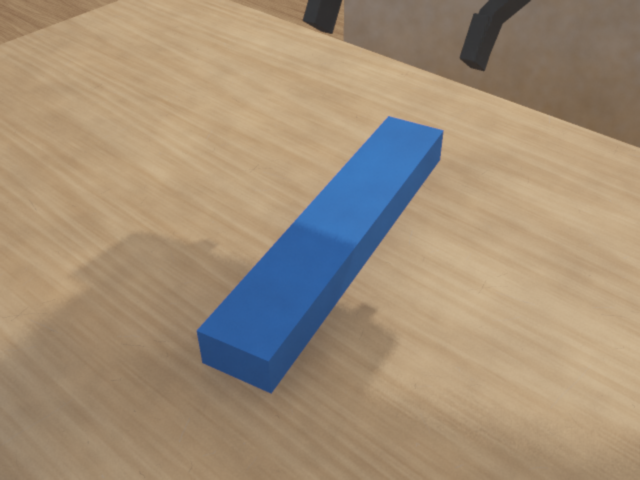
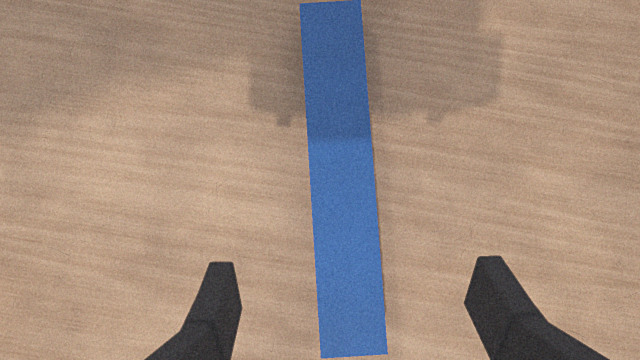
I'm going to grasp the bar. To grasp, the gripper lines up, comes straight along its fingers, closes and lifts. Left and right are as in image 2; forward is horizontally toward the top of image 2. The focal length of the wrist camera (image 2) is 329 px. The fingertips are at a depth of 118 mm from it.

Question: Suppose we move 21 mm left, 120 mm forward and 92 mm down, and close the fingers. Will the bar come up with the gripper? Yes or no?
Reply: Yes

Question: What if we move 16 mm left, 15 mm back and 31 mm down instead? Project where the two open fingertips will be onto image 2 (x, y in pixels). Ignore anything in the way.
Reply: (220, 303) and (404, 299)

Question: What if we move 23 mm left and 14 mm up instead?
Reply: (156, 296) and (418, 290)

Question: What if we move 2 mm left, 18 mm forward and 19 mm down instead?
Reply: (246, 232) and (444, 228)

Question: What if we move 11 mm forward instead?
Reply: (239, 255) and (468, 250)

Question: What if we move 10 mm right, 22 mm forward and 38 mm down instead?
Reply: (278, 220) and (452, 216)

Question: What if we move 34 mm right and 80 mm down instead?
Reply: (328, 254) and (466, 251)

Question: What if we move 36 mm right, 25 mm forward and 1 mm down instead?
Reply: (339, 216) and (563, 211)

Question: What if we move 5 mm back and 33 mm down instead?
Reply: (256, 279) and (437, 275)
